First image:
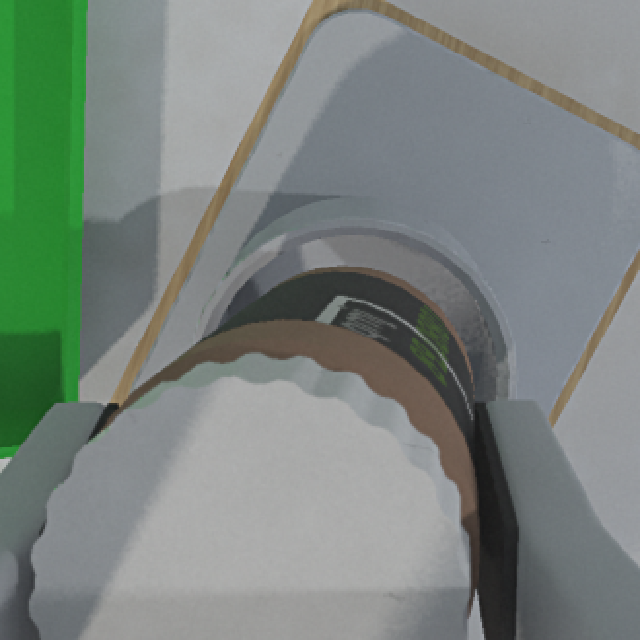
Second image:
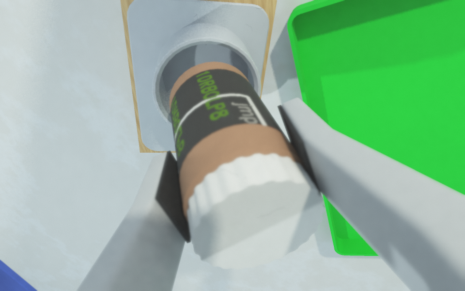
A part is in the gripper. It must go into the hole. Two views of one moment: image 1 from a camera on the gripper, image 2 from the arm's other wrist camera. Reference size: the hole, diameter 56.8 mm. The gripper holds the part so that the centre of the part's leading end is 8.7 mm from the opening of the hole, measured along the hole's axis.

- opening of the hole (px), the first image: (353, 381)
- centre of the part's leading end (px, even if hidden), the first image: (346, 390)
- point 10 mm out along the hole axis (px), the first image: (353, 397)
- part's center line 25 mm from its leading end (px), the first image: (329, 427)
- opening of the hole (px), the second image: (207, 93)
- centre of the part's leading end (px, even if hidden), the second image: (211, 100)
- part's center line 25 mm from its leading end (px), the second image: (220, 124)
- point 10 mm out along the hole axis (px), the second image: (208, 101)
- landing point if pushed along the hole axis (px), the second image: (210, 94)
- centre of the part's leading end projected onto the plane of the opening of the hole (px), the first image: (347, 377)
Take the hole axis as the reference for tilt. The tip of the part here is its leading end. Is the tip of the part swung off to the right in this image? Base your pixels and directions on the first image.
Yes.
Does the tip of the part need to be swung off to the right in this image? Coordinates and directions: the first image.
No.
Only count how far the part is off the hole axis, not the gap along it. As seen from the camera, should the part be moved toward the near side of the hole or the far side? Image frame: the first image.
far
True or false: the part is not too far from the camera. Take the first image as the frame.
True
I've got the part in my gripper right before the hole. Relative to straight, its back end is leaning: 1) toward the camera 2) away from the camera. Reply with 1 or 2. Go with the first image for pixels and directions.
1
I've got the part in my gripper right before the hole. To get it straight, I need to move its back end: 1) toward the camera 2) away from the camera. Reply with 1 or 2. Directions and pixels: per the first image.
2
